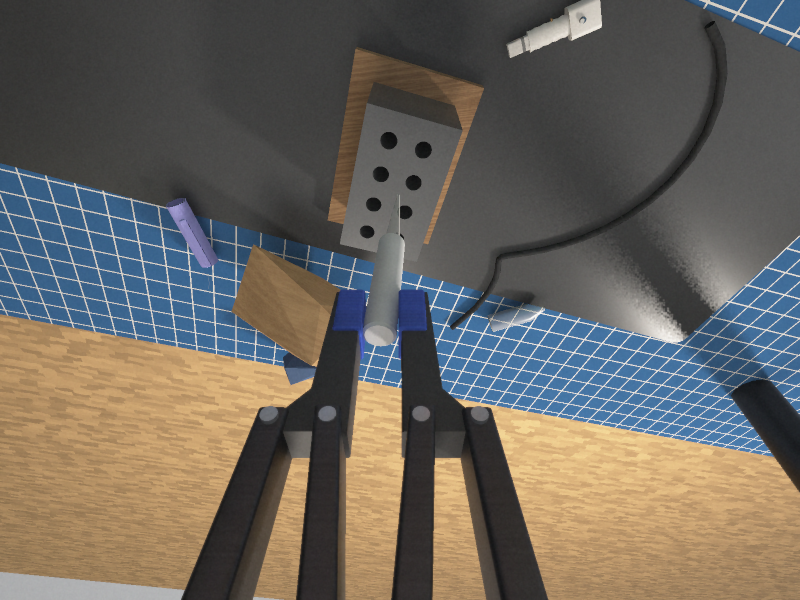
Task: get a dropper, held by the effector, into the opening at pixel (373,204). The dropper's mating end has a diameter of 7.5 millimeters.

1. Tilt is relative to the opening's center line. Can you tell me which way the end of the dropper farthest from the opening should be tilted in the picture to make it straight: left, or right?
Right
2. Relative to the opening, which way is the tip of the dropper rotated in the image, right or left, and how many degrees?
Right, 2 degrees
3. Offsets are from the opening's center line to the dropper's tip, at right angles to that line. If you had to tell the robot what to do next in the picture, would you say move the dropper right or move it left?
I'd say move it left.
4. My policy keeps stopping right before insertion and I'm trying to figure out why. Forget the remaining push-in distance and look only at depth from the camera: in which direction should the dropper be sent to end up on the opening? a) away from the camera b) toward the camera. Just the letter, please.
a
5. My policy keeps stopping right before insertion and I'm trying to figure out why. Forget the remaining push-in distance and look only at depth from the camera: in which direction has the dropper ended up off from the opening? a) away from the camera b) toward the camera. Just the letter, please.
b
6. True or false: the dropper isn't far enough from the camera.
True
